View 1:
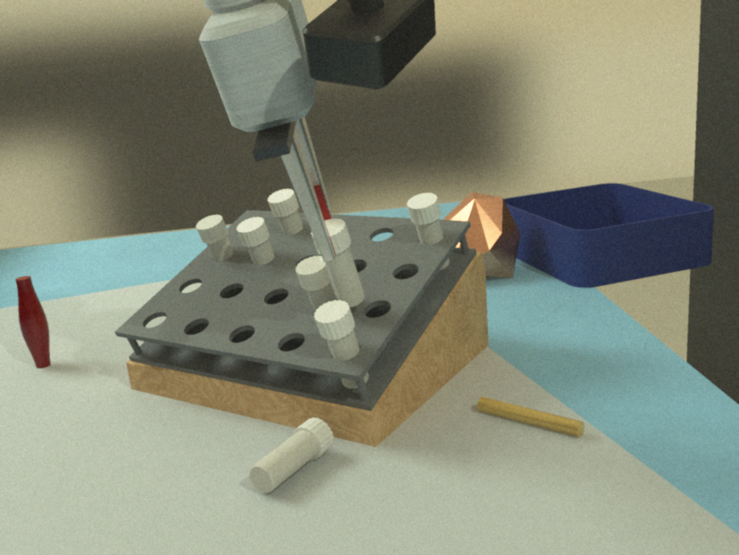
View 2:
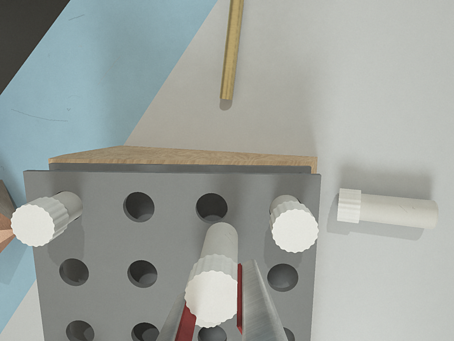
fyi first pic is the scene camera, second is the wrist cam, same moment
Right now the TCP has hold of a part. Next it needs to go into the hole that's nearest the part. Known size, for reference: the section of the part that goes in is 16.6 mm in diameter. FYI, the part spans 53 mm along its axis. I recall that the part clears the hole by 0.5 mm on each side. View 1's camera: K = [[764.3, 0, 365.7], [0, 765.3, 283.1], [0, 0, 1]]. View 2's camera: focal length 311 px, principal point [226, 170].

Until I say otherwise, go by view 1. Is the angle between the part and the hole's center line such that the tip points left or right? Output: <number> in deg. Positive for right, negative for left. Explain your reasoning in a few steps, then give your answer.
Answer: Tip at [352, 300]
50 mm back along its center line: [329, 231]
If it were straight, that would be at [329, 231]
The difference has a component of 0.0 px right
At about 1.73 px/mm, that's 0.0 / 1.73 = 0.0 mm
Its back end leans asin(0.0 / 50) = 0° that way
Answer: 0
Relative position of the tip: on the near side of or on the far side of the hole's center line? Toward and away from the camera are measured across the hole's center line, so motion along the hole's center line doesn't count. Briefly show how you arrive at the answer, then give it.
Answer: View 1: tip at [352, 300], hole at [377, 308]
View 2: tip at [222, 236], hole at [211, 208]
Let g be the gap along the axis, d the offset away from view 1's camera, and s the offset to the right in view 1
s ≈ -13.1 mm
In view 1 it looks 9.7 mm out along the axis: 0.82 g + 0.57 d + 0.01 s = 9.7
In view 2 it looks 9.2 mm across the axis (right is positive): -0.57 d - 0.82 s = 9.2
Solving: g = 10.1 mm, d = 2.7 mm
Answer: Far side
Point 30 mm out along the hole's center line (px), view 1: [364, 269]
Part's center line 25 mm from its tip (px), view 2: [218, 259]
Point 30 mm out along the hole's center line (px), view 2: [205, 229]
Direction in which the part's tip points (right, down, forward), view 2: [0.04, -0.20, 0.98]
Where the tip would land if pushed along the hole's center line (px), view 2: [223, 229]
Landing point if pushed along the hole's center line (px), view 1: [356, 313]
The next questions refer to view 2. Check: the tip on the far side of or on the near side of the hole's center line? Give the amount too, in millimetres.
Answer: Far side, 10.3 mm
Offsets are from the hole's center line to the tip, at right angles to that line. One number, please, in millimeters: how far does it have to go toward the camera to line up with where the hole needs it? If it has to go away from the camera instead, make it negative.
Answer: +10.3 mm
